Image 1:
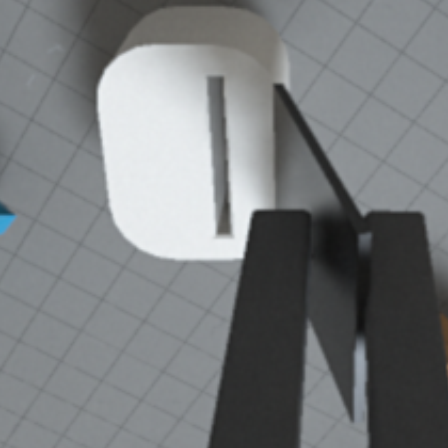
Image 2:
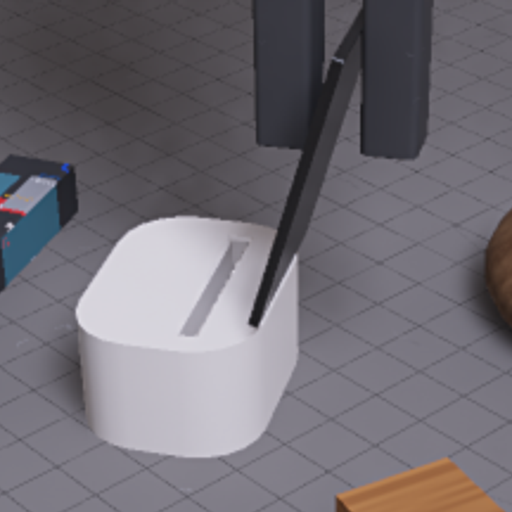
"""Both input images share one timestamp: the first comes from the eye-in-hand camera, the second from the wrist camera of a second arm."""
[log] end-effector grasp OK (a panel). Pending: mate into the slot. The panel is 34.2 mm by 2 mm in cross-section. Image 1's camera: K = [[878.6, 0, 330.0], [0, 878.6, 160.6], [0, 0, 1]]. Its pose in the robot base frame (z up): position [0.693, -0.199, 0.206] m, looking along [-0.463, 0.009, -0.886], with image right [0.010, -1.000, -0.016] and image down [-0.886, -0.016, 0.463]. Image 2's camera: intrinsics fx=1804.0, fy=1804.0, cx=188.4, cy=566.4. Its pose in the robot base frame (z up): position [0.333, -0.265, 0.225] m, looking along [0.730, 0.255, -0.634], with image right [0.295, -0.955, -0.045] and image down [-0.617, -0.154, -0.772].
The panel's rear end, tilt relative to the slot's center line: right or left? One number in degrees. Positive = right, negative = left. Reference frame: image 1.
+16
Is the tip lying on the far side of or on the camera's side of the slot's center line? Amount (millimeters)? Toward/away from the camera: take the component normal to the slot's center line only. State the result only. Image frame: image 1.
3.2 mm to the camera's side
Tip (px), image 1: [279, 164]
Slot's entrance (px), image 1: [219, 160]
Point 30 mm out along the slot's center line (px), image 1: [196, 243]
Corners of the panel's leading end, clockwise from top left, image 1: [272, 83], [282, 82], [285, 237], [275, 239]
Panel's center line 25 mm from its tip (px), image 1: [311, 230]
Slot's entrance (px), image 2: [214, 284]
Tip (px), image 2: [277, 278]
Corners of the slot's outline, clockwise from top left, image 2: [232, 237], [248, 239], [194, 335], [177, 333]
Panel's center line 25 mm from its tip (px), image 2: [314, 164]
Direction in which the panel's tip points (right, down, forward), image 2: [-0.23, 0.69, 0.68]
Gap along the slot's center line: 2.4 mm
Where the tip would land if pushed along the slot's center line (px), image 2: [277, 290]
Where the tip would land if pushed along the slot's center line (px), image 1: [280, 158]
